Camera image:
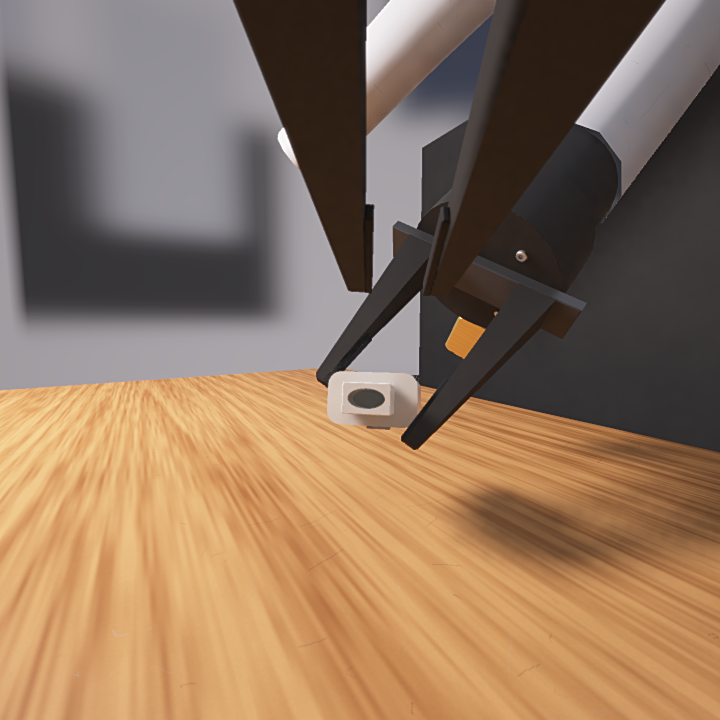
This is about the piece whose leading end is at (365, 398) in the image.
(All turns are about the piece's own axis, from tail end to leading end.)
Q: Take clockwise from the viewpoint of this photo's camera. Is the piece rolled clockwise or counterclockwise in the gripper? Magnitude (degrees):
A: Counterclockwise, 31°

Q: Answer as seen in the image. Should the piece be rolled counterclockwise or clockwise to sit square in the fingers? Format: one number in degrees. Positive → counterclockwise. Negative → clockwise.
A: -31

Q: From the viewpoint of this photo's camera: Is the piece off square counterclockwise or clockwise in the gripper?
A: Counterclockwise

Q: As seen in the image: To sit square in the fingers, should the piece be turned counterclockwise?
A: No
